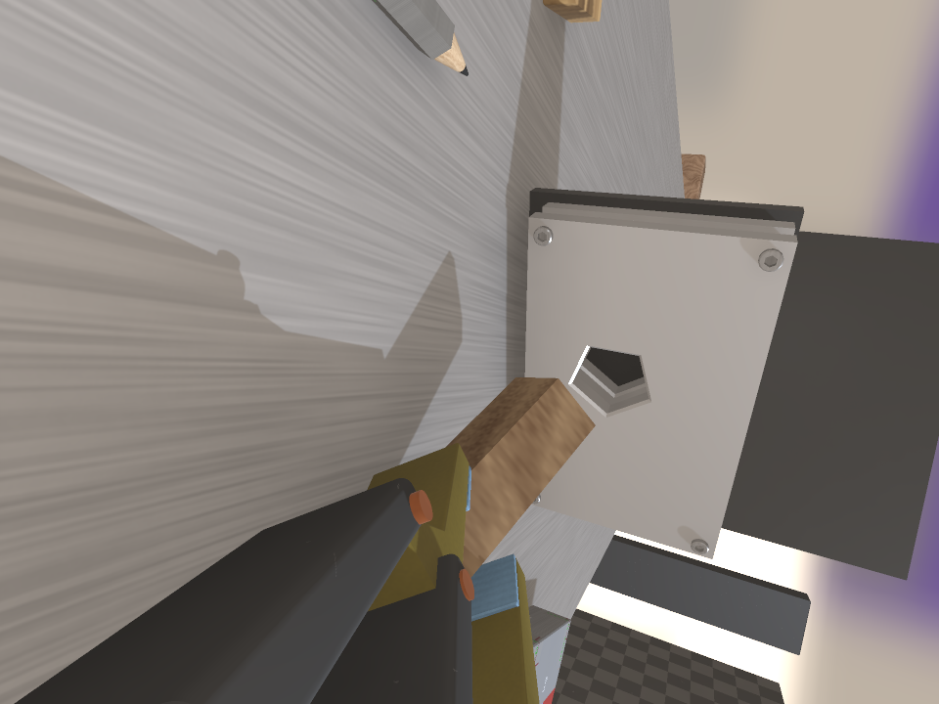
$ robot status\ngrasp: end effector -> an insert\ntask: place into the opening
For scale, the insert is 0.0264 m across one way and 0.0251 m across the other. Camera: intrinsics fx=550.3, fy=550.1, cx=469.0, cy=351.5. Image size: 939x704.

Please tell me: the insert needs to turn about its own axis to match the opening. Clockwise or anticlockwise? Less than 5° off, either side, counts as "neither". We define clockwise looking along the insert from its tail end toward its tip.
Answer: clockwise
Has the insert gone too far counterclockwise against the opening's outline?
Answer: Yes
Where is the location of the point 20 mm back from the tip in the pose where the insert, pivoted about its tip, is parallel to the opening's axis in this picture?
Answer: (528, 451)
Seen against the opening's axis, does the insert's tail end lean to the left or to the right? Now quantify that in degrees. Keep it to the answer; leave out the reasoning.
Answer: 11° left
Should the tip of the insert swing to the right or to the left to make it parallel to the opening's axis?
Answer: left
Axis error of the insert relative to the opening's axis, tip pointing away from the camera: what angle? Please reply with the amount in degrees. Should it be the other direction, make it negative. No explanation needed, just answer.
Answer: -18
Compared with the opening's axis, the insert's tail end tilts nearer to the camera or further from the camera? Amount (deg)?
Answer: 18° further
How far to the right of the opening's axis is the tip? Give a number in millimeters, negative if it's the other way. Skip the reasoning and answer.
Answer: -11.8
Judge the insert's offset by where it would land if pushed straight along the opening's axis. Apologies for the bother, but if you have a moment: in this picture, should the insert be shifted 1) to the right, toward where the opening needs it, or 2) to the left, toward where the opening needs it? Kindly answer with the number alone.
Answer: 1
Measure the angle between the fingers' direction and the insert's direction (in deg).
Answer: 46
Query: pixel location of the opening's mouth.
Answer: (610, 381)
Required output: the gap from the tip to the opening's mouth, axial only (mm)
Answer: 46.2
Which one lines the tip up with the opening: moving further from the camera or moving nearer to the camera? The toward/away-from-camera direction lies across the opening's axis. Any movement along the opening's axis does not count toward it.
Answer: further
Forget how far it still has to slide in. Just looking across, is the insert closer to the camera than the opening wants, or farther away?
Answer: closer
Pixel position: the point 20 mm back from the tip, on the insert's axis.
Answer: (510, 456)
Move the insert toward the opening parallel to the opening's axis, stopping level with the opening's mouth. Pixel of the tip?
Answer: (593, 339)
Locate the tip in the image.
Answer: (552, 409)
